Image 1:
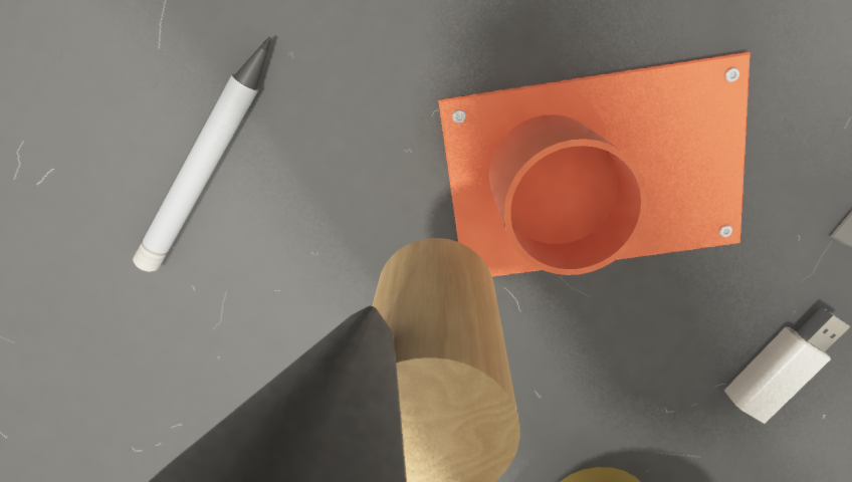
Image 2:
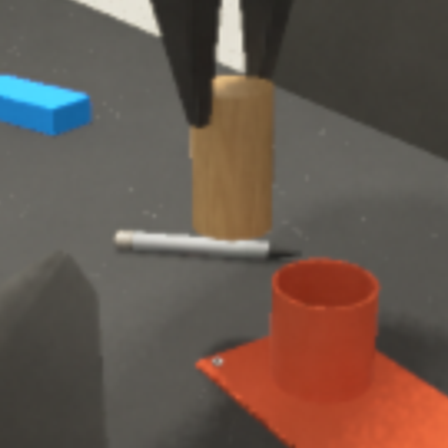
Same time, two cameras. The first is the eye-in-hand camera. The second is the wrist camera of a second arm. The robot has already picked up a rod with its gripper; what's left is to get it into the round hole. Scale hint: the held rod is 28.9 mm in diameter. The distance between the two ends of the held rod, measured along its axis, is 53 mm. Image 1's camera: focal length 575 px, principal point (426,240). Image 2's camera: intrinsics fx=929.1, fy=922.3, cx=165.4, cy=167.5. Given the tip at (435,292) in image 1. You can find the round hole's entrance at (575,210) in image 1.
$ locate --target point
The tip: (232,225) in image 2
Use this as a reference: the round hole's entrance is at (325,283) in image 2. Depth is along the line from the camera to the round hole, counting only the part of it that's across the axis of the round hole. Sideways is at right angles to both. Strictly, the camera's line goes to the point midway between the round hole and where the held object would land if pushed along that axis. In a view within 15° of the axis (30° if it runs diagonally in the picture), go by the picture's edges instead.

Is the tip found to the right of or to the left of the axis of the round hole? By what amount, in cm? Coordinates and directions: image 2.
Left, 3.31 cm
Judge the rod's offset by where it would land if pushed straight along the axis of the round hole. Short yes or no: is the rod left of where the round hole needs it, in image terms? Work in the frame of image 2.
Yes
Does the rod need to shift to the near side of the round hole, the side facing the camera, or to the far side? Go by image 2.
near
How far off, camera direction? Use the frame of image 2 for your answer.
22.1 mm too far from the camera.
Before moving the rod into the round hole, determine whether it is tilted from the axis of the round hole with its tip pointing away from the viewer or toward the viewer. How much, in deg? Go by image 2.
Toward, 2°
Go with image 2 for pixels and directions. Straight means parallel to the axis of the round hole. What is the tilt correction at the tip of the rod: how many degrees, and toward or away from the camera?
2° away from the camera
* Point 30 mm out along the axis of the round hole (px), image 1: (610,256)
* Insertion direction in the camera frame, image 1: [0.00, -0.37, 0.93]
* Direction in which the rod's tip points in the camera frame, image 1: [0.03, -0.36, 0.93]
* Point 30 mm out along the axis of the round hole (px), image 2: (329,203)
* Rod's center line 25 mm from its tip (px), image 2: (232,160)
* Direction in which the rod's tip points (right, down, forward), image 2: [0.02, 0.94, 0.34]
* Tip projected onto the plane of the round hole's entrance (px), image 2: (232,250)
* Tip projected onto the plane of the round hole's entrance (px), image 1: (435,274)
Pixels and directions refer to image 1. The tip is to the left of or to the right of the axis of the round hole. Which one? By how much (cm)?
Left, 3.95 cm
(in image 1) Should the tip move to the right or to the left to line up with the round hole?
Right
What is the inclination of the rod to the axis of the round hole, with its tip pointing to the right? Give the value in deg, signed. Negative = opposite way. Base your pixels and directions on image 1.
1
